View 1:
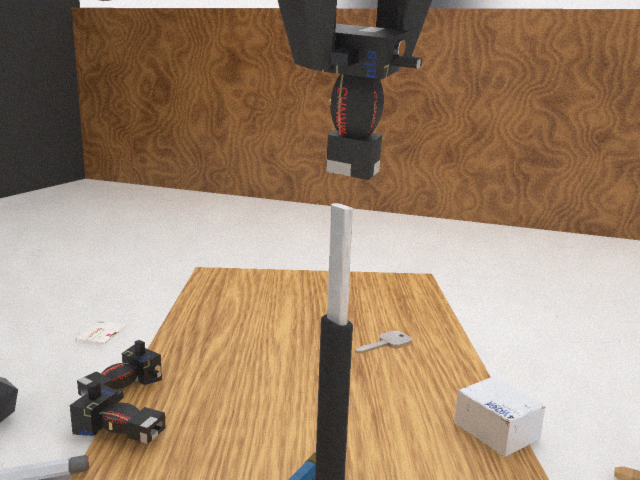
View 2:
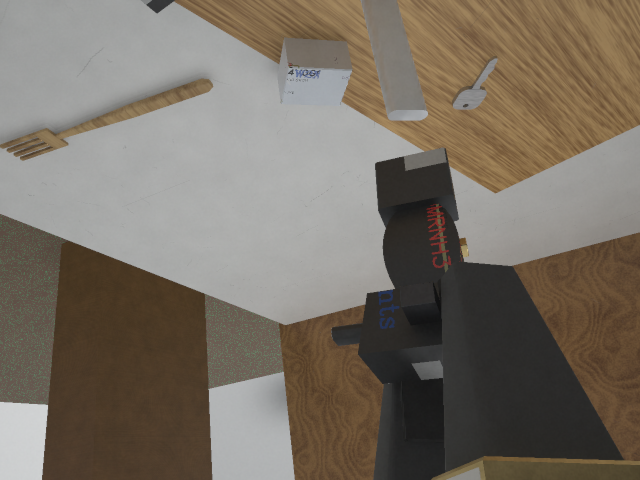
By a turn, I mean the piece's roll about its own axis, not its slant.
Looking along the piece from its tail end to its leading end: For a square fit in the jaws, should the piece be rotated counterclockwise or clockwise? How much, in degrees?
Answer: 28° clockwise
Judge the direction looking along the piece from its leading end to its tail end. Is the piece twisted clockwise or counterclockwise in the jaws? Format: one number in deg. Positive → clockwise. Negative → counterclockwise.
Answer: 28
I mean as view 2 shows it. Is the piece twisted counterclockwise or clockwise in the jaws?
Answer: counterclockwise
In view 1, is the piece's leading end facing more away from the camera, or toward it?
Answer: away
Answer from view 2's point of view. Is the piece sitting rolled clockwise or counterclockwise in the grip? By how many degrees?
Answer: 28° counterclockwise
